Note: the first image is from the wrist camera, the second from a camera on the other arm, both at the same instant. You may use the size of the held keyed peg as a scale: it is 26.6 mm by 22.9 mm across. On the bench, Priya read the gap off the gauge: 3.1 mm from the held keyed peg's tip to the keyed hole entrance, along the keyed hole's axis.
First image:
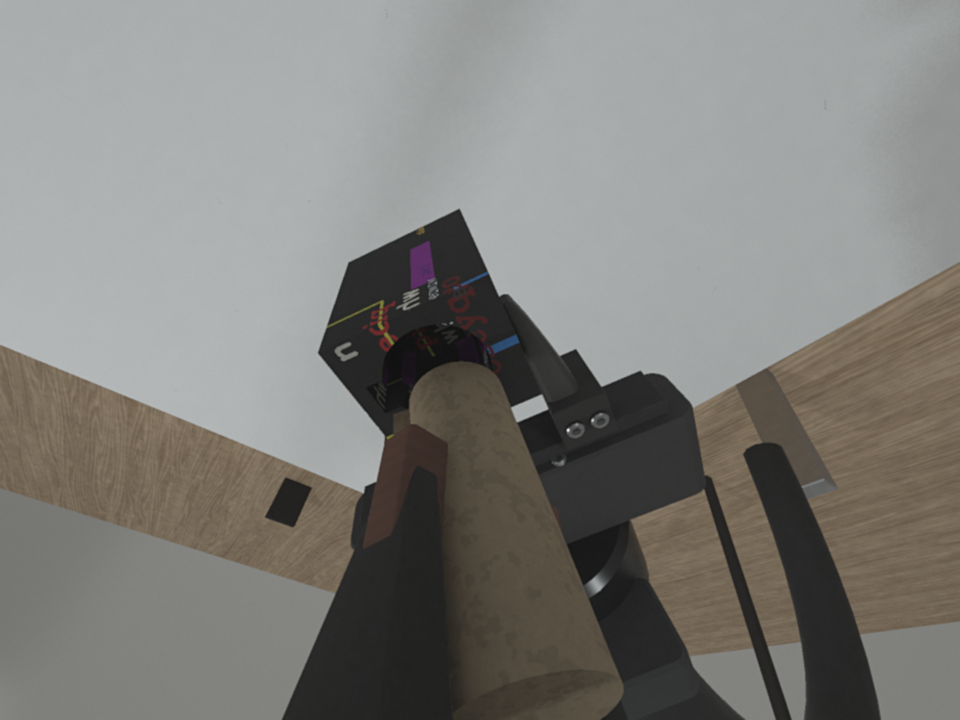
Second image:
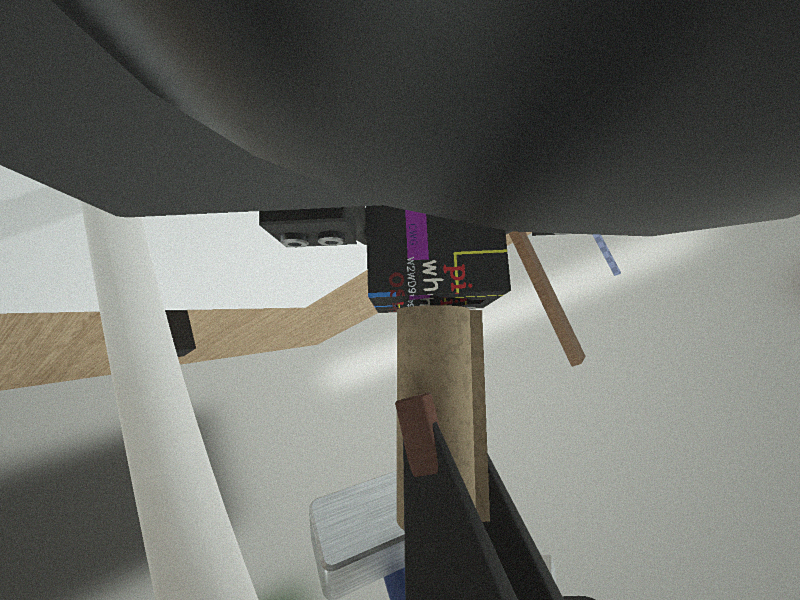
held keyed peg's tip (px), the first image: (457, 402)
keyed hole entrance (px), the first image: (438, 373)
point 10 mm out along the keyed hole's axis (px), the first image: (441, 399)
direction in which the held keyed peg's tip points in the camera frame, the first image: [-0.19, -0.52, 0.83]
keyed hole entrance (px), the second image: (433, 304)
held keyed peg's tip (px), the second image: (432, 310)
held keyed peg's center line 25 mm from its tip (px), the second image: (434, 391)
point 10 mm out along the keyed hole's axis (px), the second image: (435, 333)
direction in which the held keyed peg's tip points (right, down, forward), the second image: [0.00, -0.99, 0.16]
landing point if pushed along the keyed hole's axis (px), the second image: (432, 300)
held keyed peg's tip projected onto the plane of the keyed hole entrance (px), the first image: (456, 394)
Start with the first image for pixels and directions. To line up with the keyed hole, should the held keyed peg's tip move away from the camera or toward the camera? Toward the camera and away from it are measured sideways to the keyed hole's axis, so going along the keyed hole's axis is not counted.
toward
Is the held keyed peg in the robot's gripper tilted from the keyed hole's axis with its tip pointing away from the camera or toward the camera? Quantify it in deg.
away, 1 deg
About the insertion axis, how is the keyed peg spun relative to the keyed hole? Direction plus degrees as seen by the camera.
CW 7°
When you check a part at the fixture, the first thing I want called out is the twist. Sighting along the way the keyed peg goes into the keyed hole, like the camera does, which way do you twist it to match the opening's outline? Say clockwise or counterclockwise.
counterclockwise
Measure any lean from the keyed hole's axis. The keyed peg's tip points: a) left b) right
a
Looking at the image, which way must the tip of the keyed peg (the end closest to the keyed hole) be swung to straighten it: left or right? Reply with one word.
right
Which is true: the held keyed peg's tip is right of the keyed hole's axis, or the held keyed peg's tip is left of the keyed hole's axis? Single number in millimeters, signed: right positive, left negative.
3.6
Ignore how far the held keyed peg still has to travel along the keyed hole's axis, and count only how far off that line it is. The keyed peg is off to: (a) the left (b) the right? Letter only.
b
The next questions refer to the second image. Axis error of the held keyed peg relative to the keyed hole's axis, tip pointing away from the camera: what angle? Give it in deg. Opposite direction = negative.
0
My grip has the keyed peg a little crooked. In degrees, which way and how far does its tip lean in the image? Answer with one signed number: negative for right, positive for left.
-3°
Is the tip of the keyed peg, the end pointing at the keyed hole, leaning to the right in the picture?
Yes
